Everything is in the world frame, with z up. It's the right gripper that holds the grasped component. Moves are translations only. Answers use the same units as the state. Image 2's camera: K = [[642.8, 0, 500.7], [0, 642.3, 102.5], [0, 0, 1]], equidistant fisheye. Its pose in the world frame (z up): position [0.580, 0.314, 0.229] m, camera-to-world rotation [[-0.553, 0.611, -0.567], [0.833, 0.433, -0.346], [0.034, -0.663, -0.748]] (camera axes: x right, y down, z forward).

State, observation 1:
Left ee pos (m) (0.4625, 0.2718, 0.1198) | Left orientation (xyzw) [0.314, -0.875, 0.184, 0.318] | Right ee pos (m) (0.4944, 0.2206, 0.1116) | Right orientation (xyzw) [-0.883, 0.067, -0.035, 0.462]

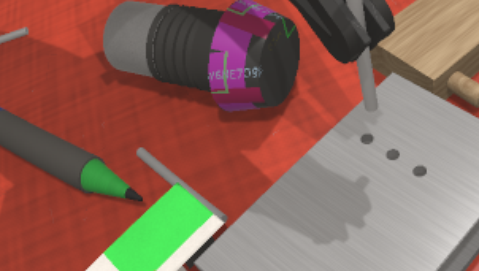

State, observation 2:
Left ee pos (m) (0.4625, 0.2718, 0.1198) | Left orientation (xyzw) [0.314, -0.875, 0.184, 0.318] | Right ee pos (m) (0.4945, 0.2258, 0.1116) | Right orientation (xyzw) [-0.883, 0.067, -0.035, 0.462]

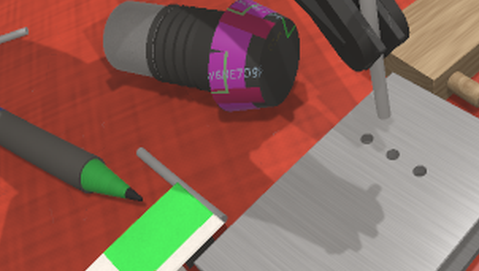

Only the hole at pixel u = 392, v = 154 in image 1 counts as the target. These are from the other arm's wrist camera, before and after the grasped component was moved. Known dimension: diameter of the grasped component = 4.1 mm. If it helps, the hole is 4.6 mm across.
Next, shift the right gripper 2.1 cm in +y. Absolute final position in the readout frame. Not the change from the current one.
(0.4945, 0.2468, 0.1116)
